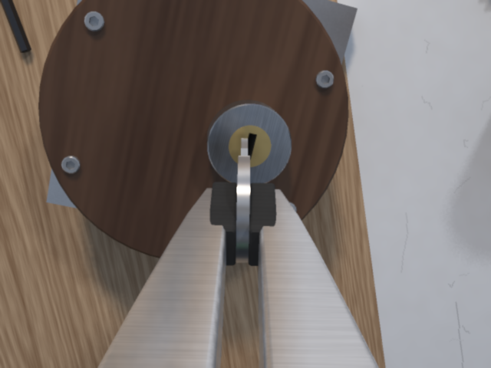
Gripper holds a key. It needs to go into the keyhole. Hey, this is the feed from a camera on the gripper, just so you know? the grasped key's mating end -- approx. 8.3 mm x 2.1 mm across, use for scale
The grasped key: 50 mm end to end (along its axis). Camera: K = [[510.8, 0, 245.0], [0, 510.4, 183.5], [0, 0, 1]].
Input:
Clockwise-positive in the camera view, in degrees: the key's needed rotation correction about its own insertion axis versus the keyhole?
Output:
14°
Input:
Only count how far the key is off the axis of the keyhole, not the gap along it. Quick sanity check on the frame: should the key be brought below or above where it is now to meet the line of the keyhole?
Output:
Below
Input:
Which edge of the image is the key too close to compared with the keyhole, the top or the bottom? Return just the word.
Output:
top
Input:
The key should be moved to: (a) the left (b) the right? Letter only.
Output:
b
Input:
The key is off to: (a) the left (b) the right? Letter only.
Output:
a
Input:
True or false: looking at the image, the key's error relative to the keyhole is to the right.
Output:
False
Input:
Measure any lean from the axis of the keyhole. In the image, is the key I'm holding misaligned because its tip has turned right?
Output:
Yes
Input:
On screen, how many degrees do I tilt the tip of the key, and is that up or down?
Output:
19°, down
